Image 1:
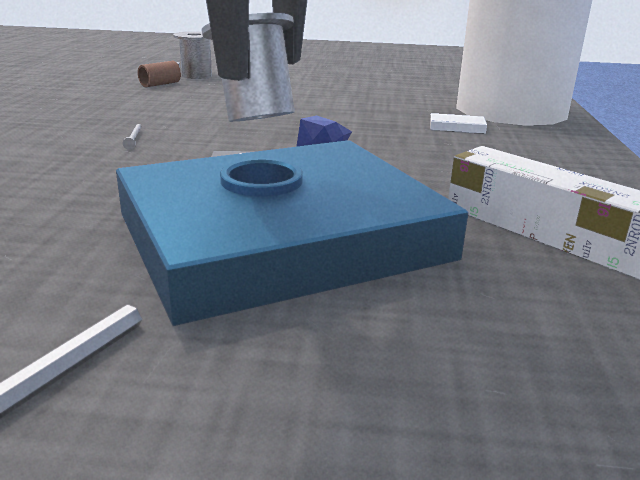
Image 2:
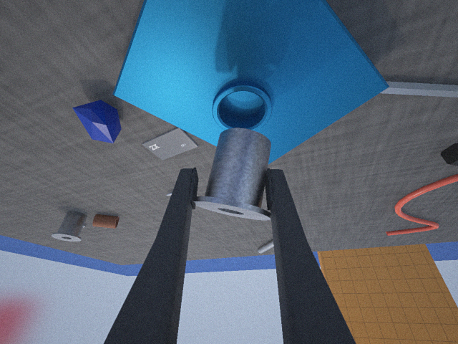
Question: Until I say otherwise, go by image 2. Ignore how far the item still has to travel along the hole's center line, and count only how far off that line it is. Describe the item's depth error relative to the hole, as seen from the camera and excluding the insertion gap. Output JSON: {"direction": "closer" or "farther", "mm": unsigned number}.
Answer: {"direction": "closer", "mm": 0.9}
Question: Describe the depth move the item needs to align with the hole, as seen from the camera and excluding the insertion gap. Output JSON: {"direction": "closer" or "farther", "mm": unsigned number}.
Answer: {"direction": "farther", "mm": 0.9}
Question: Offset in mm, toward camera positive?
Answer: 0.9 mm
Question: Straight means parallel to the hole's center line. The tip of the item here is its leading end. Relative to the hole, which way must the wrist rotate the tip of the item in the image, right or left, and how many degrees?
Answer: Left, 12.4 degrees
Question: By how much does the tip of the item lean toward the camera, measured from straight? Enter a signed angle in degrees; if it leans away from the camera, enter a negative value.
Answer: 16.0°
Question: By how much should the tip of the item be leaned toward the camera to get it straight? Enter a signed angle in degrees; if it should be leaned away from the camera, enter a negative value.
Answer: -16.0°
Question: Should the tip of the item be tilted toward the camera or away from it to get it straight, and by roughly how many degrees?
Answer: Away from the camera, 16.0°
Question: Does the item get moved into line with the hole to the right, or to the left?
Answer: left
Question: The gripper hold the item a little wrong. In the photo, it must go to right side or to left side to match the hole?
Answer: Left side
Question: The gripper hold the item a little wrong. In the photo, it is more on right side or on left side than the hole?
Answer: Right side
